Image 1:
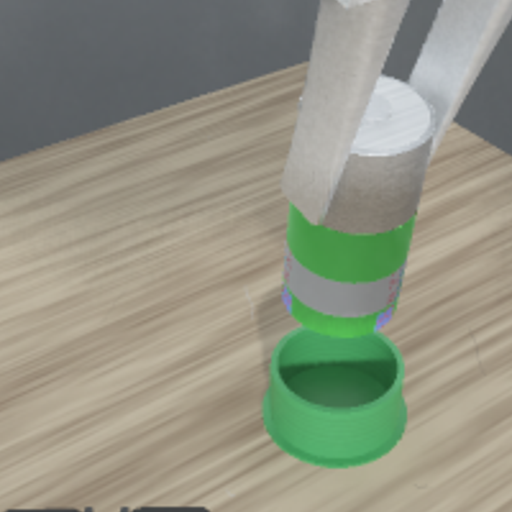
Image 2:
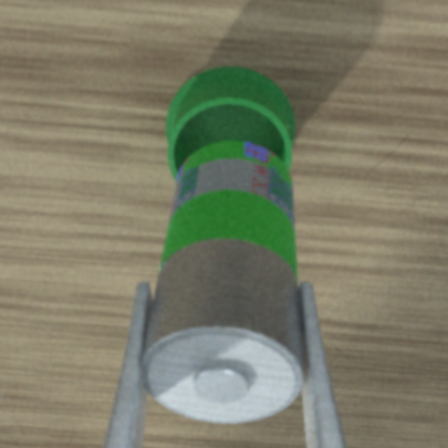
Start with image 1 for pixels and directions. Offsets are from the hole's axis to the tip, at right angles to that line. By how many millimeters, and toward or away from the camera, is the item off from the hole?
2.4 mm away from the camera.
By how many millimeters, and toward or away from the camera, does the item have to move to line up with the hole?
2.4 mm toward the camera.
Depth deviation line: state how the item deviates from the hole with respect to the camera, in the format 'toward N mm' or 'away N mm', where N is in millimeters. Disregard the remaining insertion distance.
away 2.4 mm
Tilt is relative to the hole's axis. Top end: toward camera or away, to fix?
away
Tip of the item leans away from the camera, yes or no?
Yes
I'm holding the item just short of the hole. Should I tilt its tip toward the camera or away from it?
Toward the camera.
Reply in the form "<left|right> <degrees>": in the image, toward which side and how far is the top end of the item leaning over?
right 4
